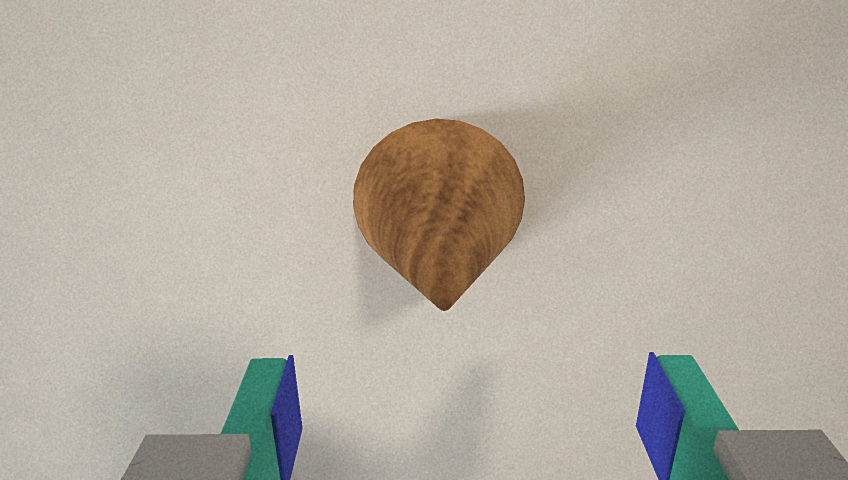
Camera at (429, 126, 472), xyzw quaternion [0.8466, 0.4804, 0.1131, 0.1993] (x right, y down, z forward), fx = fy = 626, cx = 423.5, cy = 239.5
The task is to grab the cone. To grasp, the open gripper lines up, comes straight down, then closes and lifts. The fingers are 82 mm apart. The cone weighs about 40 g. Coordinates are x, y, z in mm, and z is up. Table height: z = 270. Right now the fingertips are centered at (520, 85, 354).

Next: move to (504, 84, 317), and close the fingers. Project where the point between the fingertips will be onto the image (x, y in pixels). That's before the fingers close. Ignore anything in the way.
(429, 267)

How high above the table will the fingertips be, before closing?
47 mm

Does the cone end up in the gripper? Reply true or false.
true
